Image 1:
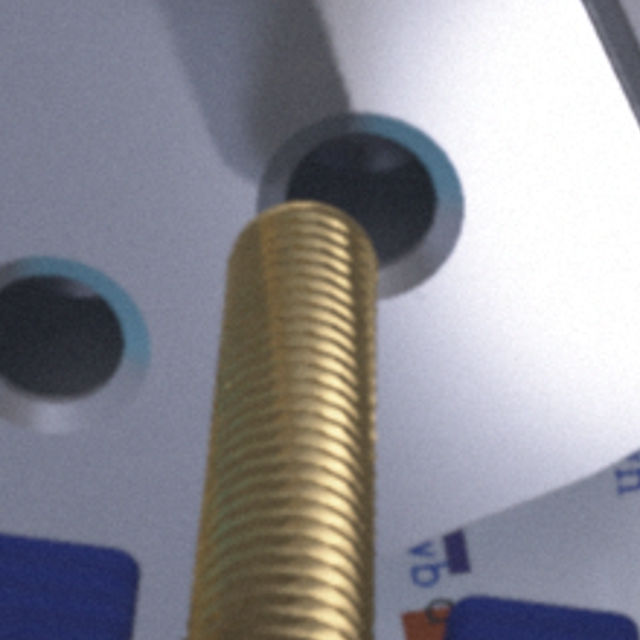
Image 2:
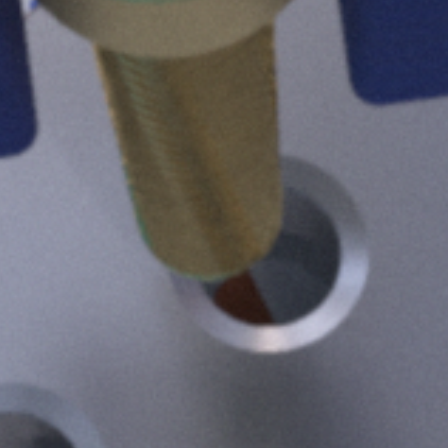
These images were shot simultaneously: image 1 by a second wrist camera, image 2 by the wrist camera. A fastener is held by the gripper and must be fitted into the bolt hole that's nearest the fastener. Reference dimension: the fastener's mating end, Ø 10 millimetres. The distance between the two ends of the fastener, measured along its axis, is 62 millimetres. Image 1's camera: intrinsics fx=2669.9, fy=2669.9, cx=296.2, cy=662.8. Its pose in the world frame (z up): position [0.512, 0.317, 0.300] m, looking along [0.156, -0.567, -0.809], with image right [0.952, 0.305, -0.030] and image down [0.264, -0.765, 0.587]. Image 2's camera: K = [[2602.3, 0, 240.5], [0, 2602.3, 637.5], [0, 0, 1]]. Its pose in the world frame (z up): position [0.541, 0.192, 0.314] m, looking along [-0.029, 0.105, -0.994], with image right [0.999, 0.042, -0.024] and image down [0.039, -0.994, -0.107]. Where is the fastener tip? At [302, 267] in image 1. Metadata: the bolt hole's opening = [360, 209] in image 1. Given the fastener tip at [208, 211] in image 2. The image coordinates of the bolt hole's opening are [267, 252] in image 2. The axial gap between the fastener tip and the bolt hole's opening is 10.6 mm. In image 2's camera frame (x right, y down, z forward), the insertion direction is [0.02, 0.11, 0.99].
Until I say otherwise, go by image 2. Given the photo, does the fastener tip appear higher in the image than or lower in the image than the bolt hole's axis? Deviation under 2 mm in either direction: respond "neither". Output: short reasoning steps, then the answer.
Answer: Tip at [208, 211], bolt hole at [267, 252]
Gap along the axis ≈ 10.6 mm
Pushed straight in, it lands at [213, 251]
Its miss has a component of 1.2 px toward the top of the picture
Scale that way ≈ 13.82 px/mm
Offset = 1.2 / 13.82 = 0.1 mm
Answer: neither
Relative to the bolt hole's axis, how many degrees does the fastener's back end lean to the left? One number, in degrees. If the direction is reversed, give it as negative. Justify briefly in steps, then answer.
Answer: Tip at [208, 211]
30 mm back along its center line: [188, 64]
If it were straight, that would be at [188, 64]
The difference has a component of 0.0 px to the right
At about 18.07 px/mm, that's 0.0 / 18.07 = 0.0 mm
Its back end leans asin(0.0 / 30) = 0° that way
Answer: 0
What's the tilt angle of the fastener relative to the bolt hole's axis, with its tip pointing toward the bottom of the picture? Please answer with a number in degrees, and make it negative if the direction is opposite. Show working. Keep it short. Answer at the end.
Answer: Tip at [208, 211]
30 mm back along its center line: [188, 64]
If it were straight, that would be at [188, 64]
The difference has a component of 0.0 px toward the bottom of the picture
At about 17.55 px/mm, that's 0.0 / 17.55 = 0.0 mm
Its back end leans asin(0.0 / 30) = 0° that way
Answer: 0
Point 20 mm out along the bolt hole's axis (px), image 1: [357, 354]
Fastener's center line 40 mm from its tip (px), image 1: [281, 621]
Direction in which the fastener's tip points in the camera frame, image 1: [0.03, -0.59, 0.81]
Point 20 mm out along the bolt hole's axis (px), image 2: [263, 172]
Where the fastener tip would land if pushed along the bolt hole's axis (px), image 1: [307, 194]
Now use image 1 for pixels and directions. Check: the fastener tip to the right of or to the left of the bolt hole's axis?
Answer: Left
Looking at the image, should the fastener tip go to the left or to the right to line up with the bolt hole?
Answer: Right
